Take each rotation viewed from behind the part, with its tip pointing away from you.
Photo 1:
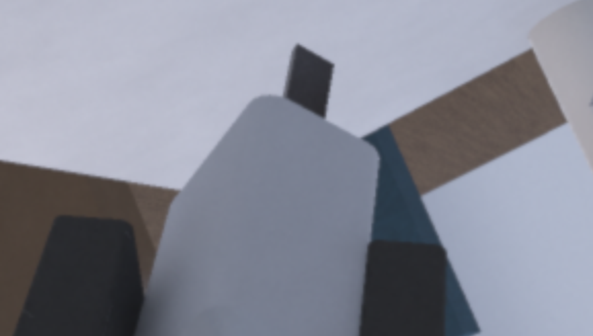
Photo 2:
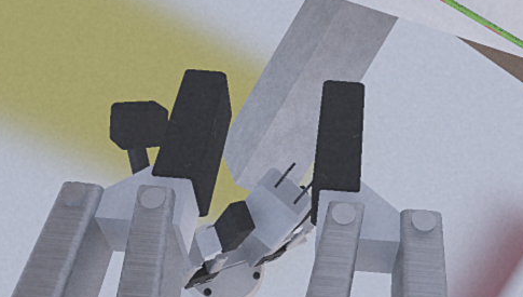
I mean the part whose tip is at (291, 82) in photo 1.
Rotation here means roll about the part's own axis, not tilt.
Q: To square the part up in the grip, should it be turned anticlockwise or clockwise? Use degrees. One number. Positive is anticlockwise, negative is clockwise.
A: 31
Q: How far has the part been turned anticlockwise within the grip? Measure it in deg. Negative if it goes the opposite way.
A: -31
